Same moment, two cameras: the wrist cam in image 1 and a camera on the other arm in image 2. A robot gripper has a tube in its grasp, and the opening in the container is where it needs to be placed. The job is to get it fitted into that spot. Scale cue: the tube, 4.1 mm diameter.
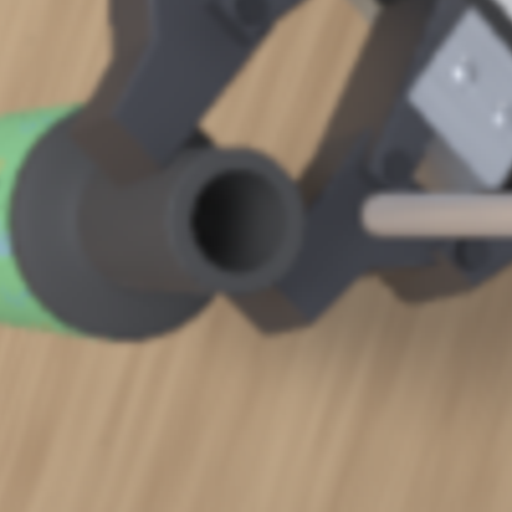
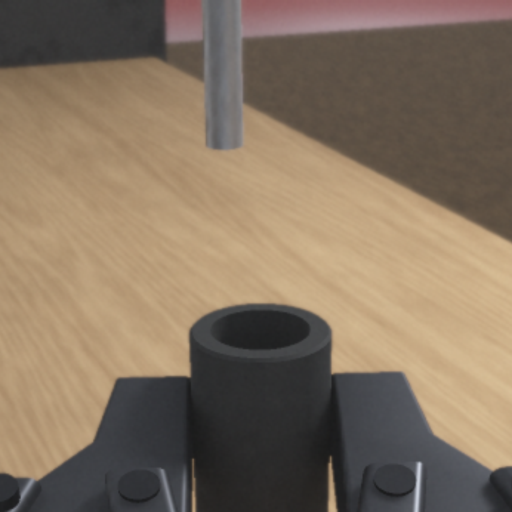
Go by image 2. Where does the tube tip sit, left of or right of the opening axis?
left
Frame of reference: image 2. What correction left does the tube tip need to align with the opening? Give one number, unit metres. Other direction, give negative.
-0.004
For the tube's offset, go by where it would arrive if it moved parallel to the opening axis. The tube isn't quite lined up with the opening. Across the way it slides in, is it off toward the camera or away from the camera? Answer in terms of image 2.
toward
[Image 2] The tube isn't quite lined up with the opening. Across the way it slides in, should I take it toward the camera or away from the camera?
away
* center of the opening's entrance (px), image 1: [238, 220]
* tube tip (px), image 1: [380, 215]
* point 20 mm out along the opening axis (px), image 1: [314, 221]
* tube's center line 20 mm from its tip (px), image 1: [475, 215]
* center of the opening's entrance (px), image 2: [260, 329]
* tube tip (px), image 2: [224, 145]
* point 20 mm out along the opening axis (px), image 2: [258, 166]
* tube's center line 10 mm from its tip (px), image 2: [222, 50]
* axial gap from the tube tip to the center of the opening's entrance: 0.024 m
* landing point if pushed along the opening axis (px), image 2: [228, 345]
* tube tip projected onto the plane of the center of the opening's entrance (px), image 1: [285, 215]
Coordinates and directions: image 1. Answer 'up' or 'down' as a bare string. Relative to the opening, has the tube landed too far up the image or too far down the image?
up
